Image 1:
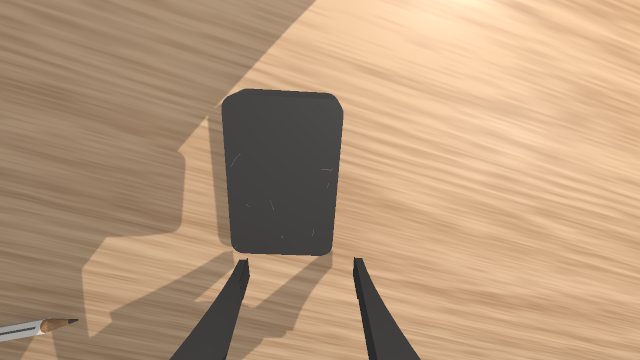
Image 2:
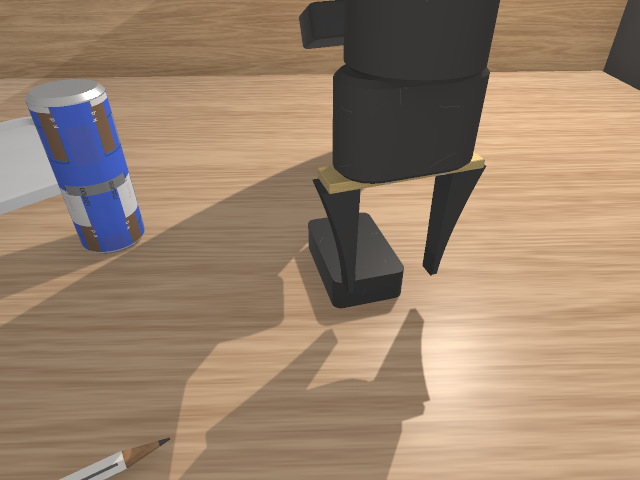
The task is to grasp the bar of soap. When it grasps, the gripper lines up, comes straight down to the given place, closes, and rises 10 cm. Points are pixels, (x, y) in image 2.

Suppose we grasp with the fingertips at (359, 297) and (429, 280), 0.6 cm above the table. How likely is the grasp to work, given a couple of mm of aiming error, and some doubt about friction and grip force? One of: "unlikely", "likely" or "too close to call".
unlikely
